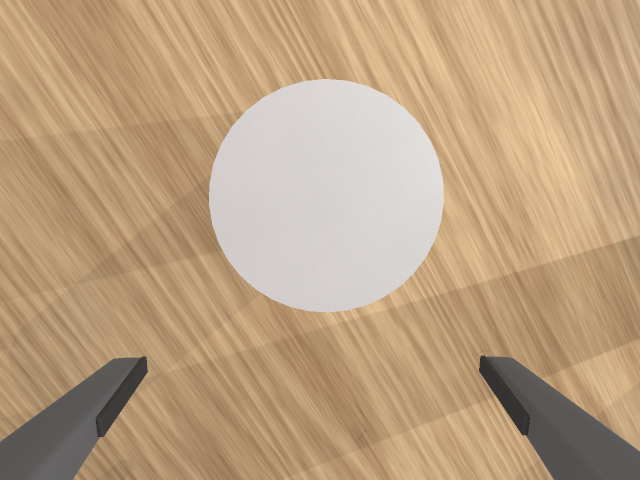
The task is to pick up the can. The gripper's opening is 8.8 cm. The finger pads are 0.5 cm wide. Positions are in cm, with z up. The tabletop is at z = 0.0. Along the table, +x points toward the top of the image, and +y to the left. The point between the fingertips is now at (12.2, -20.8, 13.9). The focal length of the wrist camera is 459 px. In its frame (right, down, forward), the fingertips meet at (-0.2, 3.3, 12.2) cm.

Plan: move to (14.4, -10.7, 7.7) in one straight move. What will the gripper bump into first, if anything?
The can
